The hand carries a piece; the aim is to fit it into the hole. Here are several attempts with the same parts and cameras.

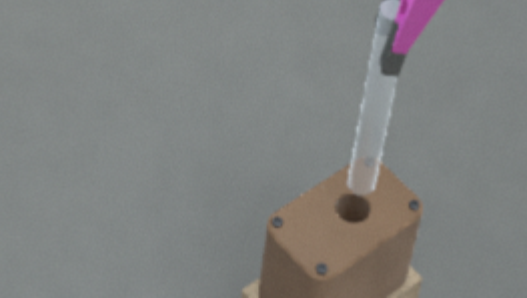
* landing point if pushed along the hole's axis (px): x=356, y=207
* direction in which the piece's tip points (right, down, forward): [-0.10, 0.78, 0.62]

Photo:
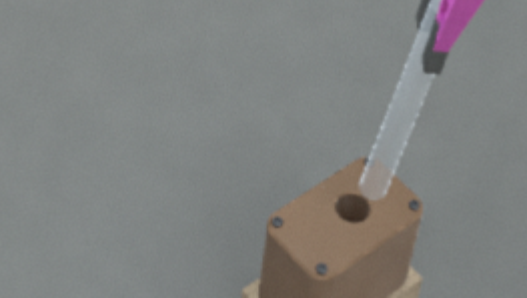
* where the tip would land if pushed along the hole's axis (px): x=367, y=213
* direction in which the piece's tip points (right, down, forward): [-0.24, 0.80, 0.55]

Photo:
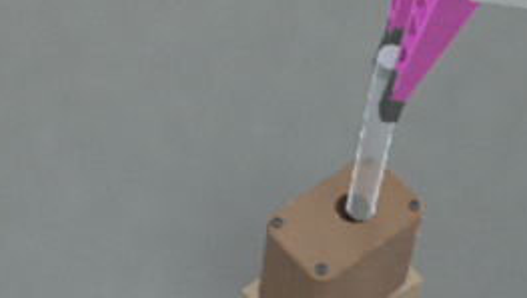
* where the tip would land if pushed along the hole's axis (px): x=359, y=211
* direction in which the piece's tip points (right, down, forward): [-0.10, 0.72, 0.68]

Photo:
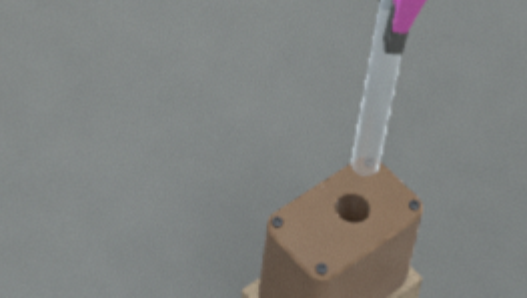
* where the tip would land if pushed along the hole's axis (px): x=356, y=206
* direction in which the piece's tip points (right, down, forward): [-0.10, 0.78, 0.62]

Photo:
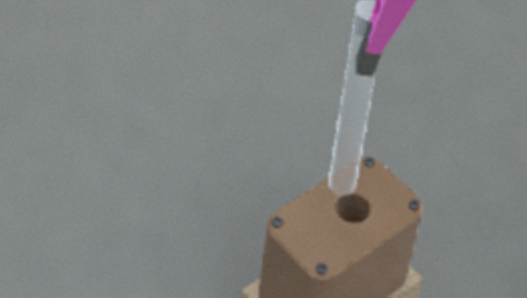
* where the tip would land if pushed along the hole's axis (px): x=338, y=205
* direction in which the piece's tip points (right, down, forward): [-0.09, 0.78, 0.62]

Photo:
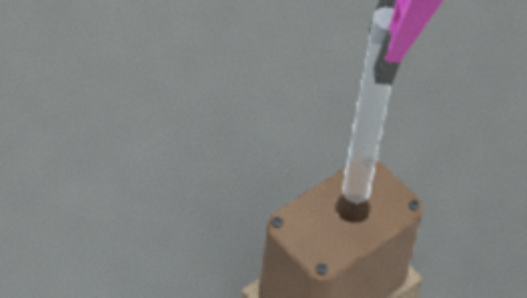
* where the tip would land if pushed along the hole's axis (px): x=353, y=207
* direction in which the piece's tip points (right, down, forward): [-0.10, 0.78, 0.62]

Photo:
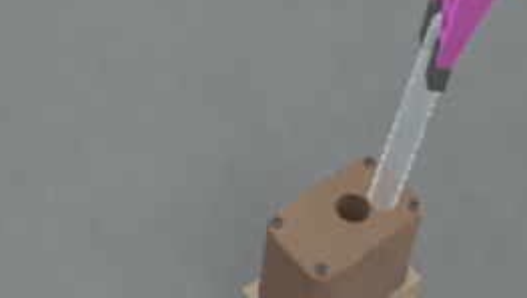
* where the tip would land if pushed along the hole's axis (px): x=375, y=229
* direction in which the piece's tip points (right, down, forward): [-0.20, 0.77, 0.60]

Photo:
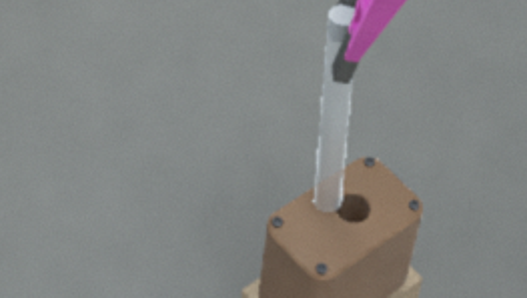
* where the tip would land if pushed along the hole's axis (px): x=327, y=203
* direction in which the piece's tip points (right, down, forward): [-0.05, 0.83, 0.55]
